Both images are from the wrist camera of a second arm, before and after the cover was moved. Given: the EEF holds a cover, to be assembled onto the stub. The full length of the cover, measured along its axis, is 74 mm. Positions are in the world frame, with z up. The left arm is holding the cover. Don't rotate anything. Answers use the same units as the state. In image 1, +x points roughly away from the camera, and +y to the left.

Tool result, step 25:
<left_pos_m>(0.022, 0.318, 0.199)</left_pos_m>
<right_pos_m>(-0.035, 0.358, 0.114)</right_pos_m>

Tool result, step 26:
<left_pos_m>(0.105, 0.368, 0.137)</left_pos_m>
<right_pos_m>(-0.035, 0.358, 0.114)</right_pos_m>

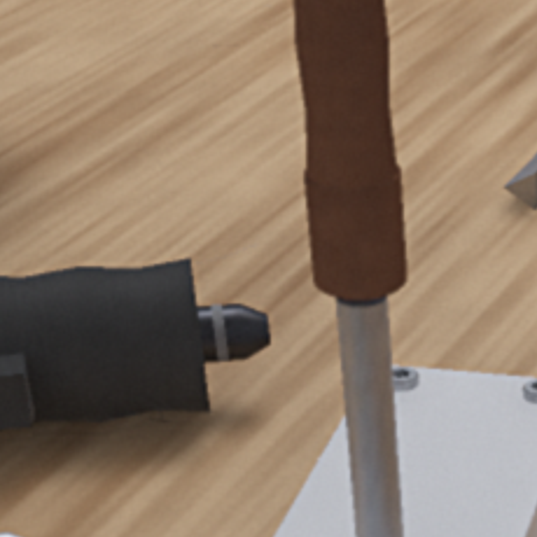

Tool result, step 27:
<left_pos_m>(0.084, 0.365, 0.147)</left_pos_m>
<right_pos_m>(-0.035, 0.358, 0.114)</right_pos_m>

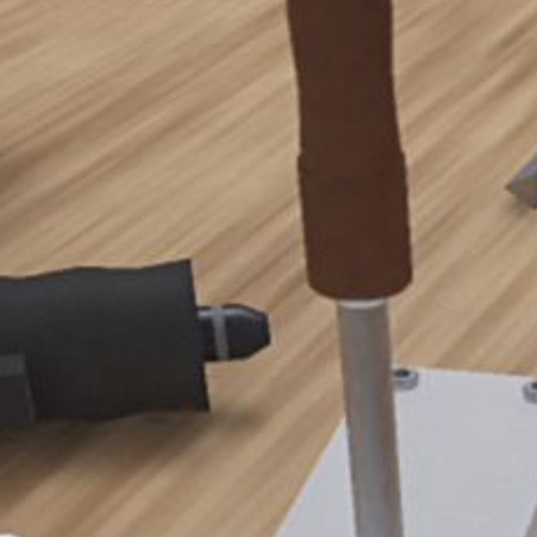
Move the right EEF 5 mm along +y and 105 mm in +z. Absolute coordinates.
(-0.035, 0.363, 0.219)
